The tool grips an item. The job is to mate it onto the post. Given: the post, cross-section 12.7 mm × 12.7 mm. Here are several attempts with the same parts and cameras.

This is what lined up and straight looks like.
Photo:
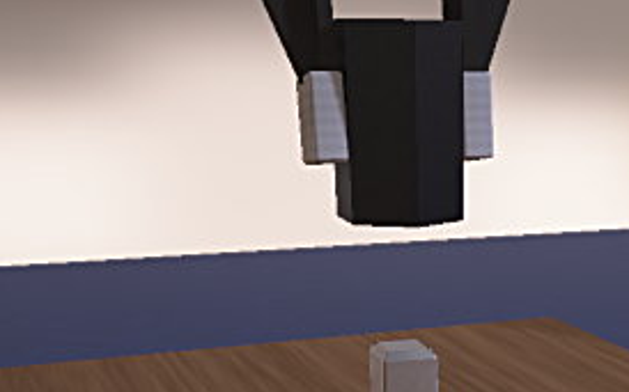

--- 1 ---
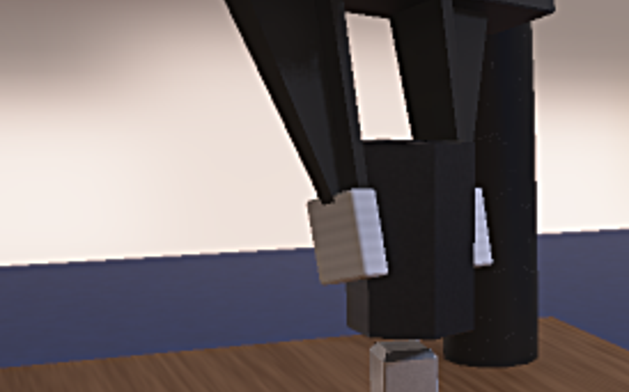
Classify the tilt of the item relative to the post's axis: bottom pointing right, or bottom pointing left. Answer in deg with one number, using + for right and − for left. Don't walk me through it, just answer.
-1
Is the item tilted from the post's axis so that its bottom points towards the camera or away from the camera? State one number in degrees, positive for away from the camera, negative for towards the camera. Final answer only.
-3
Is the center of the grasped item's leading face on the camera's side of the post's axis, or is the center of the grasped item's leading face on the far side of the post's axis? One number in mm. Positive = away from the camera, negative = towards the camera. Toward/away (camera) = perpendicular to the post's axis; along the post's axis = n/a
-4.9
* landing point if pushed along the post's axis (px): (410, 350)
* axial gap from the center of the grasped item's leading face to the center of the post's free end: 4.8 mm

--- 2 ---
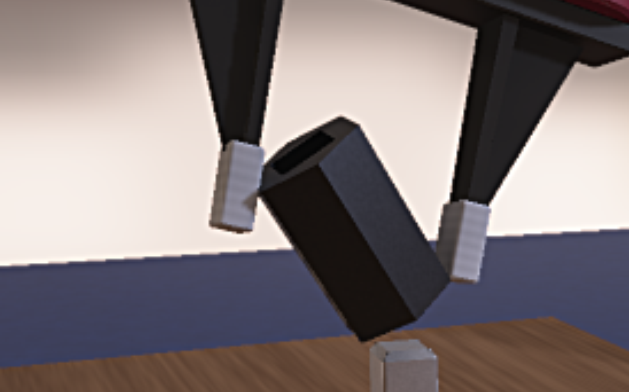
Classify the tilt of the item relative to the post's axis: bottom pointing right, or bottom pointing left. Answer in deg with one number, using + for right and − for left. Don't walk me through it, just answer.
29
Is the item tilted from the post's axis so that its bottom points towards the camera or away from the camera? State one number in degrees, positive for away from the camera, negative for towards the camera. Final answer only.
14
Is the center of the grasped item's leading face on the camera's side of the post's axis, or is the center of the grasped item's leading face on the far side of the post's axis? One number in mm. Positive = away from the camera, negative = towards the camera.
4.9
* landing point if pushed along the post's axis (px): (398, 340)
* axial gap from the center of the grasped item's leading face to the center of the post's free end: 8.2 mm

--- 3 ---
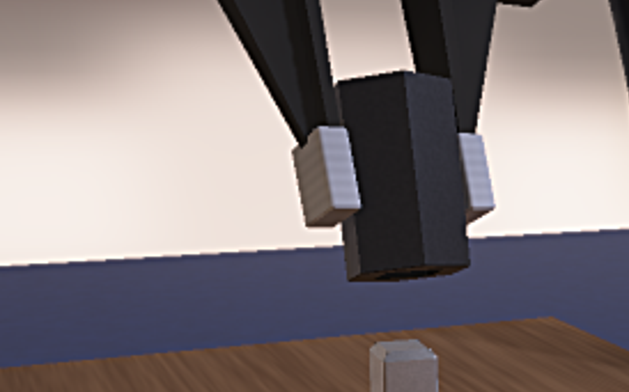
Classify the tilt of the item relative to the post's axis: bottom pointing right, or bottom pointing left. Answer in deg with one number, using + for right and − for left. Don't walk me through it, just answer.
5
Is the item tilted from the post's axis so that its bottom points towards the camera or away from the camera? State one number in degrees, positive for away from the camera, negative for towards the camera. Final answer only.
-16
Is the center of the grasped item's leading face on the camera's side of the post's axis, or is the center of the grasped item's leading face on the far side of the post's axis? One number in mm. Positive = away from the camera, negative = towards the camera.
-1.5
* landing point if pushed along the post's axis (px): (410, 346)
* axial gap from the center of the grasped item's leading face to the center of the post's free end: 15.9 mm

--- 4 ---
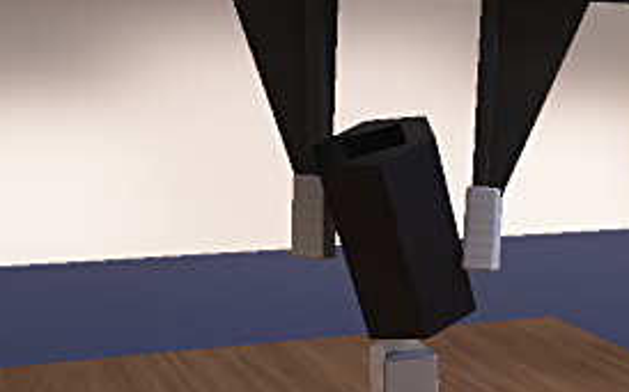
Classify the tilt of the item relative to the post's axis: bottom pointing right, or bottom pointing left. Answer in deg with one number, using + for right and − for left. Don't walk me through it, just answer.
13
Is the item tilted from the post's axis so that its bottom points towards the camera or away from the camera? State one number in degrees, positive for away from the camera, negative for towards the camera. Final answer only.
15
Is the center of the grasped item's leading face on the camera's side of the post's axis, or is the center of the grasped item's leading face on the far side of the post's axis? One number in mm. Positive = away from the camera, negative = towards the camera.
1.0
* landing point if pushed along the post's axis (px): (419, 344)
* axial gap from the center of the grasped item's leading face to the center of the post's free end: 7.3 mm

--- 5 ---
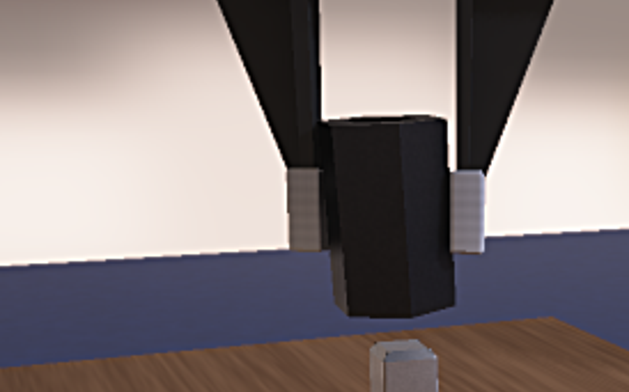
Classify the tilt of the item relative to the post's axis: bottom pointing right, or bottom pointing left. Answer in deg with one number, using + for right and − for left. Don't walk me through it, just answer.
2
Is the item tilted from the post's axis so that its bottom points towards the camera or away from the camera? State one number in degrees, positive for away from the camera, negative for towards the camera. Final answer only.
0
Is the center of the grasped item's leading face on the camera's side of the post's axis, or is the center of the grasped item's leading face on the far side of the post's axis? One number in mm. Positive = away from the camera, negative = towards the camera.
1.2
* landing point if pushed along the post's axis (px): (395, 344)
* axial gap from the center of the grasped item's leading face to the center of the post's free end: 8.6 mm

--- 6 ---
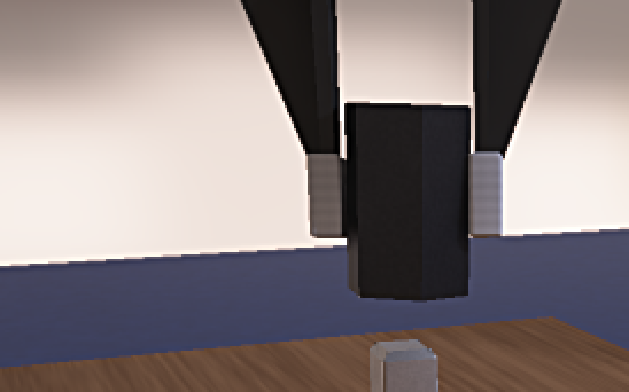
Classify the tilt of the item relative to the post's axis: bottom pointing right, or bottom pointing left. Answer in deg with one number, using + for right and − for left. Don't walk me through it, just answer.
-1
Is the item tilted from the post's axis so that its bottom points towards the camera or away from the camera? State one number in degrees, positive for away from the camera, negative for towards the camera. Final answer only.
-3
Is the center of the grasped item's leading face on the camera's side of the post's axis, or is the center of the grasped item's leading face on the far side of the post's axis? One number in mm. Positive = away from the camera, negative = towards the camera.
1.3
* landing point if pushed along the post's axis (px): (408, 343)
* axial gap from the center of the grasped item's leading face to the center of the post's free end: 11.6 mm

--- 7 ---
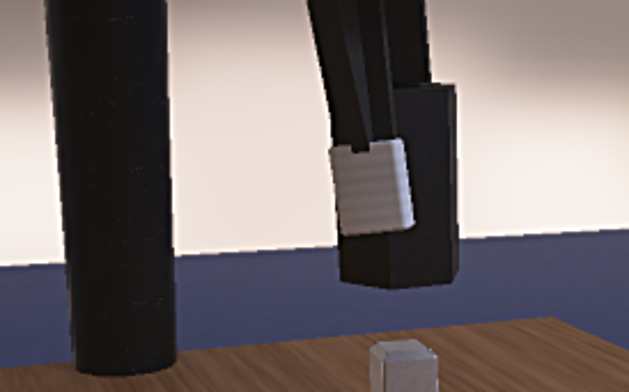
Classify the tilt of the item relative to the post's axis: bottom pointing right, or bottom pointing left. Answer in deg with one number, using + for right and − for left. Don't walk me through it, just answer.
1
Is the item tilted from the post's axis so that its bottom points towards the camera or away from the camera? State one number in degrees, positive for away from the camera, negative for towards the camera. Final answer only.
1
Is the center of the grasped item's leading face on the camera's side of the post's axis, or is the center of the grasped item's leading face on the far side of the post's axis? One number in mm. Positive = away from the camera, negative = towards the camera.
0.0
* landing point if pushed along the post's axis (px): (402, 345)
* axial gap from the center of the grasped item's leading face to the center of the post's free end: 15.3 mm
